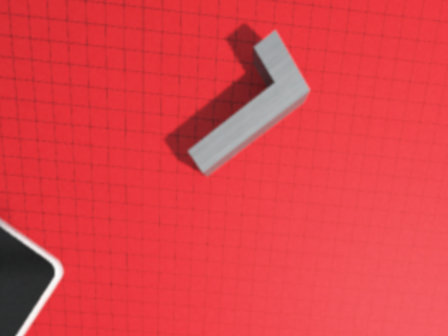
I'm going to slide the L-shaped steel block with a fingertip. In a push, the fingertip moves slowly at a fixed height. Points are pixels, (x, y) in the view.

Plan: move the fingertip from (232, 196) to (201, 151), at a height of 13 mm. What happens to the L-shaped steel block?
It slides, and turns clockwise by about 20° (seen from above).

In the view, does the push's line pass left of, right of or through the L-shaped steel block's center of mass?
Left of it

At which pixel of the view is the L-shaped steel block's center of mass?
(253, 113)

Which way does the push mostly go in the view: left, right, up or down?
up
